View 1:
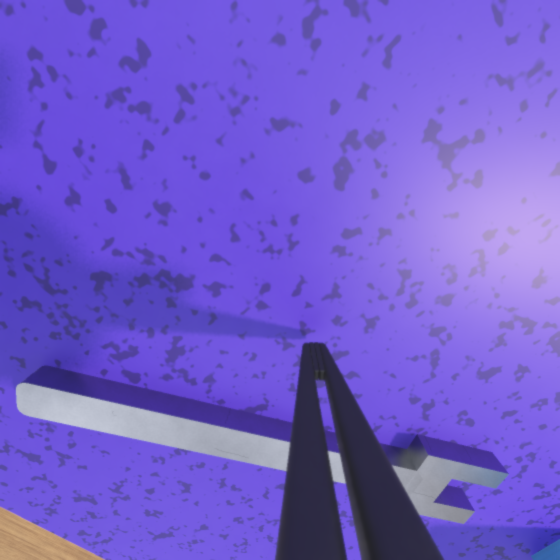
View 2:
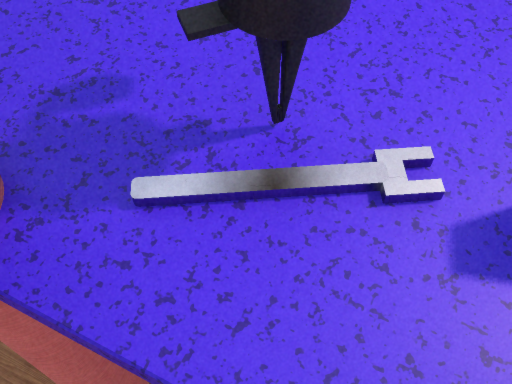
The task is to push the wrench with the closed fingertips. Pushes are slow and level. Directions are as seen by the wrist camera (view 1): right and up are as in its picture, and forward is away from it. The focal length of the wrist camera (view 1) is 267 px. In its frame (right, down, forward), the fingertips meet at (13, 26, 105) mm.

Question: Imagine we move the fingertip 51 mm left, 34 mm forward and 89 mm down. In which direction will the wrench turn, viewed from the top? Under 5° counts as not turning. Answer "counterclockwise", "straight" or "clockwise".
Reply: counterclockwise

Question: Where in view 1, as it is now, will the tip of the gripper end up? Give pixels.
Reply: (207, 500)

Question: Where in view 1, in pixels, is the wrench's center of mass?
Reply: (293, 447)
